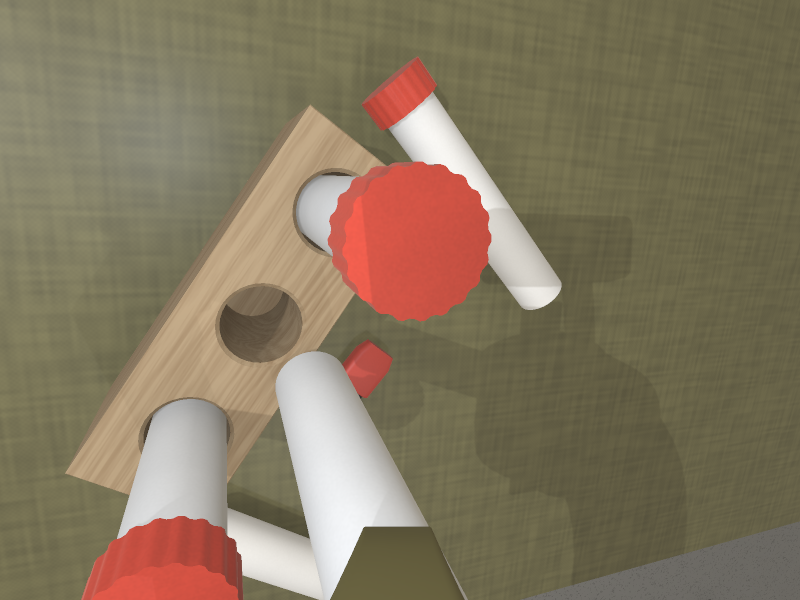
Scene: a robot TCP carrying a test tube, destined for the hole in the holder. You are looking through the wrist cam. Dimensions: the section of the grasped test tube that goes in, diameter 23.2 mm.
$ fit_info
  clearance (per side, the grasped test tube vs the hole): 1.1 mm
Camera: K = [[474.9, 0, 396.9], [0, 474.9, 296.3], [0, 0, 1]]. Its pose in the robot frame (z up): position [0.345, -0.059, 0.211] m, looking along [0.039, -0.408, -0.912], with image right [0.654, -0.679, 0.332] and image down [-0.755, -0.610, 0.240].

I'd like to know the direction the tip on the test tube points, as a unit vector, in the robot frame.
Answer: [0.05, 0.07, -1.00]
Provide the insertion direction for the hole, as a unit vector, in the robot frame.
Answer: [0.00, 0.00, -1.00]
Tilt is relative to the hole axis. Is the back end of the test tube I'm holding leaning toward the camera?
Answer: No.
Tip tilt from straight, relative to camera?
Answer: 5° toward the camera.
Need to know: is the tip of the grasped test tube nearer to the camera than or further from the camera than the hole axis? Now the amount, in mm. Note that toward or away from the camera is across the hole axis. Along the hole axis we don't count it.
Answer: 23 mm further
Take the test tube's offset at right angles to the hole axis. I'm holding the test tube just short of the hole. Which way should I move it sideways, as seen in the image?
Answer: Left.
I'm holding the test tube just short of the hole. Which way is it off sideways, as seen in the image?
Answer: Right.
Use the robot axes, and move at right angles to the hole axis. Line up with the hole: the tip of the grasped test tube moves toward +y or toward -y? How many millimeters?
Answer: 24 mm +y
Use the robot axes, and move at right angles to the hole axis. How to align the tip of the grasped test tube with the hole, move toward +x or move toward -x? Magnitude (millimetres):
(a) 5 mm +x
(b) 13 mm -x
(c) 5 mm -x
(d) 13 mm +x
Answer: a
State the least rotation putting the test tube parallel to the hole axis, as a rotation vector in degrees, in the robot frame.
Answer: [-4, 3, 0]
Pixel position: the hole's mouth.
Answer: (262, 326)
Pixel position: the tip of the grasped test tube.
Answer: (311, 382)
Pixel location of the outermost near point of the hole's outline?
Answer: (249, 289)
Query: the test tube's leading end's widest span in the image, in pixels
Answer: 65
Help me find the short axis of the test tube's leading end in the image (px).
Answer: 54
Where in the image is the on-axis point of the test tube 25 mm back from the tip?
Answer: (327, 424)
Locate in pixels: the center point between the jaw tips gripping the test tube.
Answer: (397, 596)
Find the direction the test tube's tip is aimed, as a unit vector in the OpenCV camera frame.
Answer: [-0.34, -0.32, 0.88]
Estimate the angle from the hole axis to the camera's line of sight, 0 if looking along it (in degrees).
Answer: 18
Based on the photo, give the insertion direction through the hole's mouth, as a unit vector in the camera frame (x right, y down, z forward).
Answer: [-0.33, -0.24, 0.91]
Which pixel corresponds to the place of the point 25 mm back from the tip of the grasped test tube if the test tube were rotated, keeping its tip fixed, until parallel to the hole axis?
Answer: (325, 418)
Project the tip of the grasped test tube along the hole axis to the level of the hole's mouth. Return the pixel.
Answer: (309, 378)
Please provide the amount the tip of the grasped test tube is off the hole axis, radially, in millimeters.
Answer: 24
